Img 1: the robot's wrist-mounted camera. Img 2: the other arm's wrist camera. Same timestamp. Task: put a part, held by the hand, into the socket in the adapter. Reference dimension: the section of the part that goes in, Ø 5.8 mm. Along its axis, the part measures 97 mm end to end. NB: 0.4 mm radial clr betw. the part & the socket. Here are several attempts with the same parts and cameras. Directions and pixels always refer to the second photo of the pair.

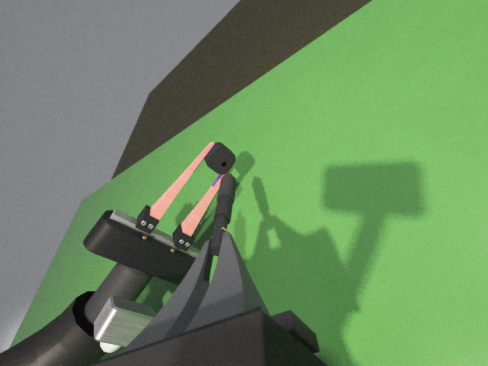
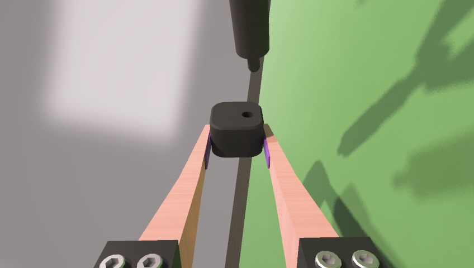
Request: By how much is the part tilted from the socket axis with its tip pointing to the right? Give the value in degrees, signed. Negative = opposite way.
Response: 5
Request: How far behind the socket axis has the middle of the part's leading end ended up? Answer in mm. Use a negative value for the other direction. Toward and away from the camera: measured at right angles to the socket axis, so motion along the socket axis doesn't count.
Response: -2.0
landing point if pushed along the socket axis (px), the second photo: (253, 116)

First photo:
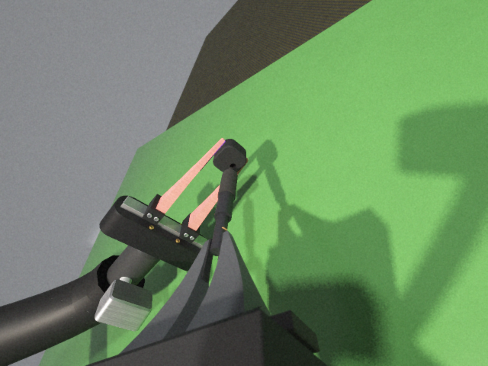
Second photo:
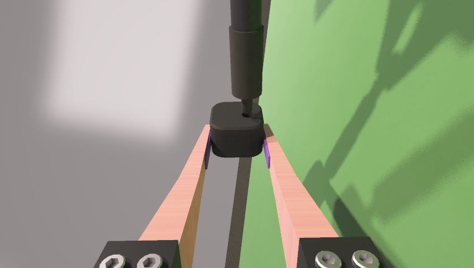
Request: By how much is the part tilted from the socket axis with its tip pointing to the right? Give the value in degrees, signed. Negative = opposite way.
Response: 1
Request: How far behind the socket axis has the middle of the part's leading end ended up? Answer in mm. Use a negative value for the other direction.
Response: -2.5
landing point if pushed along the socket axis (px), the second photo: (246, 116)

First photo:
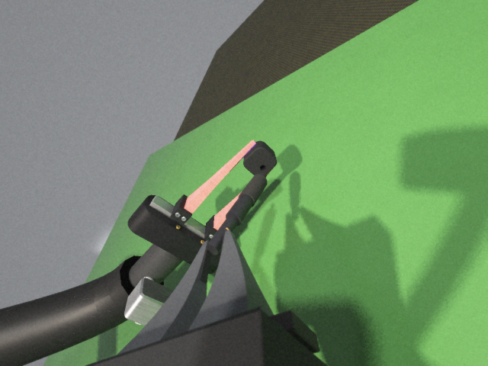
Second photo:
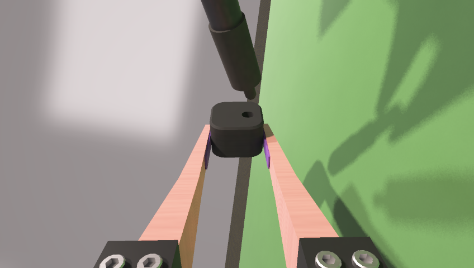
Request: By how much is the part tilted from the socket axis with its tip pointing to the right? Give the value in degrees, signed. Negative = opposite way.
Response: 14
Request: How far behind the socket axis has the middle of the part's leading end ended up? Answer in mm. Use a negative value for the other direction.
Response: -1.1
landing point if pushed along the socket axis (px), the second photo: (251, 115)

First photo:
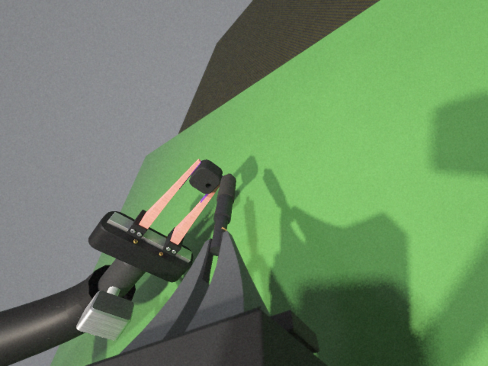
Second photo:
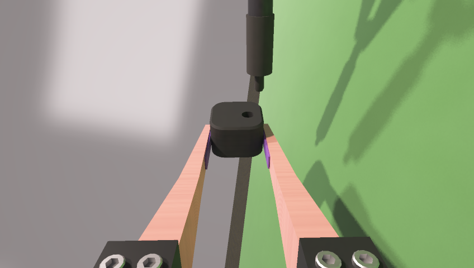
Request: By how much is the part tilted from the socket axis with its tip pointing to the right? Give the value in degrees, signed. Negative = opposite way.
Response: 1
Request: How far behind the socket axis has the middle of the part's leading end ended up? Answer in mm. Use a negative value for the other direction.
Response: 27.4
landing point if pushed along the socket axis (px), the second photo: (259, 92)

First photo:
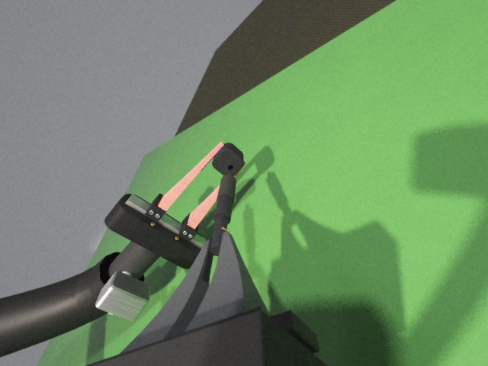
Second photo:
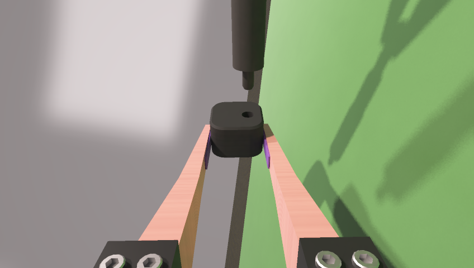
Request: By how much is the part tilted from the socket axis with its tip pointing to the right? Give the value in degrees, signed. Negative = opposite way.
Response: 0
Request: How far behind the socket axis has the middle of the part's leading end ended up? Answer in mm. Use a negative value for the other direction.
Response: 0.0
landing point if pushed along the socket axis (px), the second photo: (247, 114)
